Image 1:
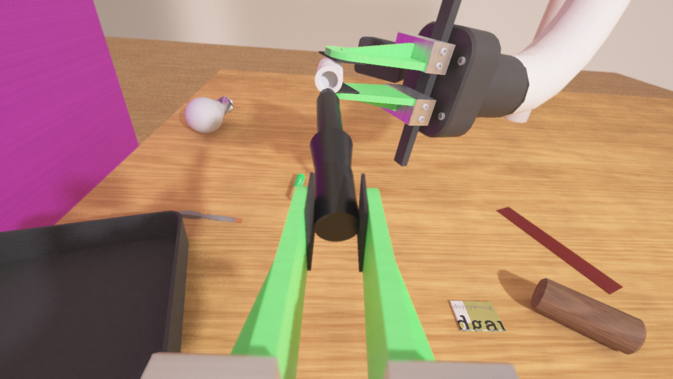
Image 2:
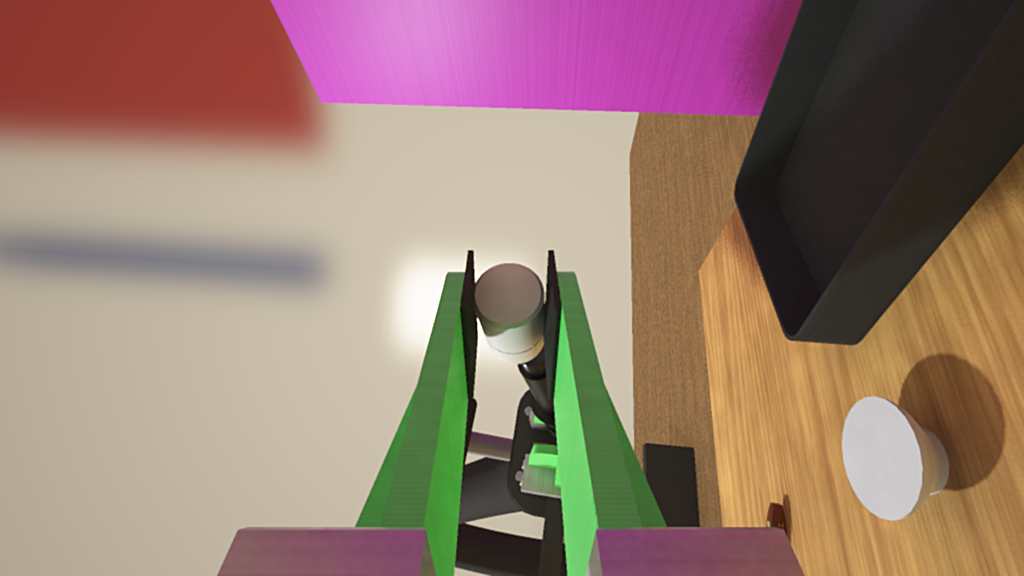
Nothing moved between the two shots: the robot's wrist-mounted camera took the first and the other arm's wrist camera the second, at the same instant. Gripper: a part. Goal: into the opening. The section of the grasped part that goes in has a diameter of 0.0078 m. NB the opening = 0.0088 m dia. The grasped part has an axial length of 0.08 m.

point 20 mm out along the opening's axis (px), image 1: [327, 93]
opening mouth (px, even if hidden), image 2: [515, 335]
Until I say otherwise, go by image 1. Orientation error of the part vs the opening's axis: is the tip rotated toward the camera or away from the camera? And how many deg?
toward, 9°
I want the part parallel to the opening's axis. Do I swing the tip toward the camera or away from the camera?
away
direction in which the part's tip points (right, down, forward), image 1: [-0.06, -0.70, 0.71]
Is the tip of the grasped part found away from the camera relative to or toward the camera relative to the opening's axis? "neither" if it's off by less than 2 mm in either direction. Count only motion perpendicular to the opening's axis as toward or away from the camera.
away
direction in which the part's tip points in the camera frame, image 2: [-0.23, -0.51, -0.83]
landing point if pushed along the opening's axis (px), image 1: [328, 87]
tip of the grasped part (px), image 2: [532, 352]
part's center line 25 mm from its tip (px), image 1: [329, 124]
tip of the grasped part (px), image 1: [327, 95]
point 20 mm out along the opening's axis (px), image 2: [520, 359]
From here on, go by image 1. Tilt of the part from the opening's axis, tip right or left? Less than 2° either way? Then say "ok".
left
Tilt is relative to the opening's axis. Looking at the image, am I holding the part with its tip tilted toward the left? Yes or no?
Yes
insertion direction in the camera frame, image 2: [-0.07, -0.42, -0.90]
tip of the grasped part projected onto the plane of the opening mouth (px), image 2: [530, 336]
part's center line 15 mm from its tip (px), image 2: [541, 372]
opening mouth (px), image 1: [328, 80]
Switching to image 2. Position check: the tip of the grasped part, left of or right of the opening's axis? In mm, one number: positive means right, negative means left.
+3.4
